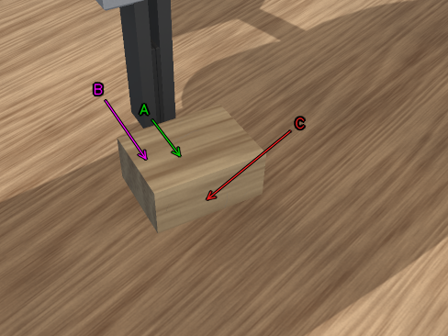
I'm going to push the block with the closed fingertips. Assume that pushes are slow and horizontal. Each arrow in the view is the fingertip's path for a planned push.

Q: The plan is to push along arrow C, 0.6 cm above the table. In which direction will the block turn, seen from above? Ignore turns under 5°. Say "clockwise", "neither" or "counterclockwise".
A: clockwise
